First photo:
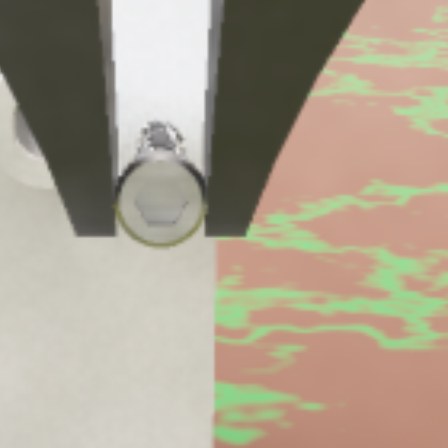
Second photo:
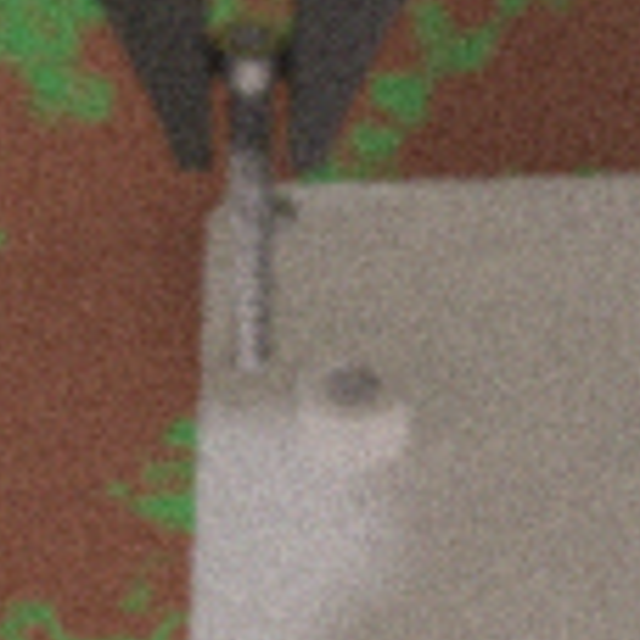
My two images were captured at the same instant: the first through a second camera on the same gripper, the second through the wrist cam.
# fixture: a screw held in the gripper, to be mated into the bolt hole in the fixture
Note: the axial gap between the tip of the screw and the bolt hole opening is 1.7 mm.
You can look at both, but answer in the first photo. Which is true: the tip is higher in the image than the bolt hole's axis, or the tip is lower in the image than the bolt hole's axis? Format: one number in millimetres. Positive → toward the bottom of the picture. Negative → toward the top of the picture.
0.8
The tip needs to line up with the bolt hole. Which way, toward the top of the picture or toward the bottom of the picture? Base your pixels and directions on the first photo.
Up
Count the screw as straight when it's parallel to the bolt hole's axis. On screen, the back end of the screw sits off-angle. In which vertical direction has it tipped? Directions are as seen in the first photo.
Up
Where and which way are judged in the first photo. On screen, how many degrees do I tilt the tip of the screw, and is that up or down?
4°, up
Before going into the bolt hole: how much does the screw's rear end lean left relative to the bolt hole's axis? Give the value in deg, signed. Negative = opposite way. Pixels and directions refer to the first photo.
2
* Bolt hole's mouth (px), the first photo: (47, 125)
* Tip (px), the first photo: (160, 142)
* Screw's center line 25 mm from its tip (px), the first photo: (160, 197)
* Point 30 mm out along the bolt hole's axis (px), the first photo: (33, 229)
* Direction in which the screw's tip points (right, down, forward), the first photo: [0.00, -0.32, 0.95]
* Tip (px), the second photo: (250, 360)
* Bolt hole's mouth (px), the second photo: (352, 382)
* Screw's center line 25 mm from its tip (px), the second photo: (250, 61)
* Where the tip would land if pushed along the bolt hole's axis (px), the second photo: (251, 377)
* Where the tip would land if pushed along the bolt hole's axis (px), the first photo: (159, 138)
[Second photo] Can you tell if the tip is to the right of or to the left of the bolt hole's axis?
Left
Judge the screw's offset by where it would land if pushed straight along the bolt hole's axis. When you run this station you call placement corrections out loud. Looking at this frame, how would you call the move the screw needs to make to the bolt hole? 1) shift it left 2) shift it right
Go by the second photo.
2
